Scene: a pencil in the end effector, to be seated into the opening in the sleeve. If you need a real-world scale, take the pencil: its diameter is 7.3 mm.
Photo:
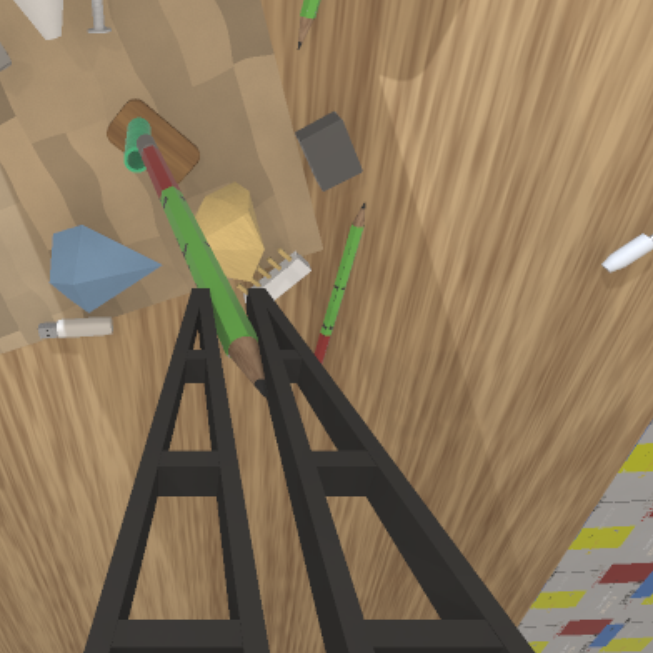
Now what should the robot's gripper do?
Tilt the pencil's tail end 9° left and 2° to the far side, pivoting on its leading end. Shift the pencil 0.29 cm left and 1.20 cm to the far side. Then slide it straight in.
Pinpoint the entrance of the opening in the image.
(137, 160)
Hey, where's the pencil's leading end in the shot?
(144, 142)
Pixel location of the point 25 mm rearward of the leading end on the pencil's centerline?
(155, 163)
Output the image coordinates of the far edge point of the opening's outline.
(136, 169)
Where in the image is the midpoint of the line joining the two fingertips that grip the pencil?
(227, 298)
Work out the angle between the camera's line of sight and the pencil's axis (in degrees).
20
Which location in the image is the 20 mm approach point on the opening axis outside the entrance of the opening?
(135, 178)
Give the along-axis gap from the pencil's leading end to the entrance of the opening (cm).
1.16
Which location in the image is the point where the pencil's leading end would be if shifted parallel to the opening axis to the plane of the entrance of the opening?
(145, 132)
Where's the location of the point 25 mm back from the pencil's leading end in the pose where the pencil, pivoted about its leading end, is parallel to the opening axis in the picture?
(144, 166)
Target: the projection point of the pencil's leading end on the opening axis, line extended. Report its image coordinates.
(136, 170)
